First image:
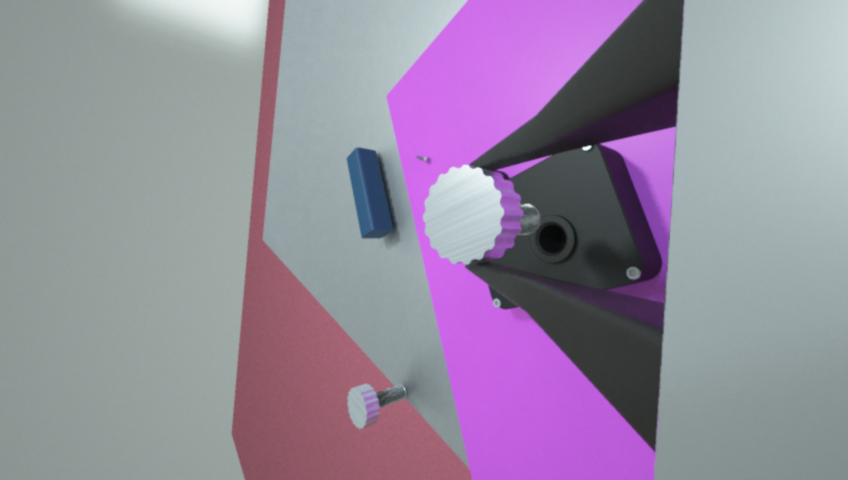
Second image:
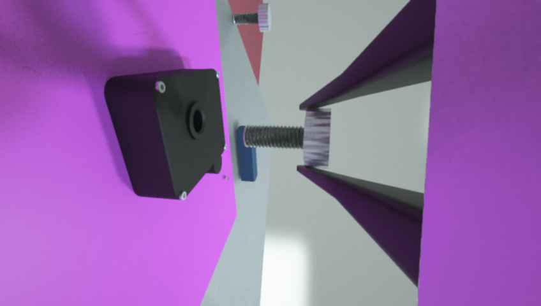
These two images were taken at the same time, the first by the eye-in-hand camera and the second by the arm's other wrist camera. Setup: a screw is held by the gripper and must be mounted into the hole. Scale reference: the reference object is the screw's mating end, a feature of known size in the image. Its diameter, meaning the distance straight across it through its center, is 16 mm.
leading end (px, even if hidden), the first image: [526, 219]
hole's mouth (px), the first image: [550, 238]
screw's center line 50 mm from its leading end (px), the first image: [468, 215]
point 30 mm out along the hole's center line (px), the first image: [521, 239]
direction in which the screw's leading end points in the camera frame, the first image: [0.68, 0.00, 0.73]
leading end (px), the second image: [246, 136]
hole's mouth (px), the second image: [199, 121]
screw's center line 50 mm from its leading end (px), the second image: [319, 138]
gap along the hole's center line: 39.6 mm
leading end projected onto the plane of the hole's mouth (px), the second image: [194, 134]
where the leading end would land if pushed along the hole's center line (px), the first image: [564, 221]
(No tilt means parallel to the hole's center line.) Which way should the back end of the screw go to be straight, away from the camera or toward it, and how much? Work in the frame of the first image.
Away from the camera, 7 degrees.
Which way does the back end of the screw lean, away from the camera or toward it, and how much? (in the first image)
Toward the camera, 7 degrees.
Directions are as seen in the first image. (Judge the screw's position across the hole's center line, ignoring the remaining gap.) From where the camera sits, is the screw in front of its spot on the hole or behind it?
in front
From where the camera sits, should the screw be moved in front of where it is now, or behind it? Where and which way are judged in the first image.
behind
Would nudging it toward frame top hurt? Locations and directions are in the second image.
No
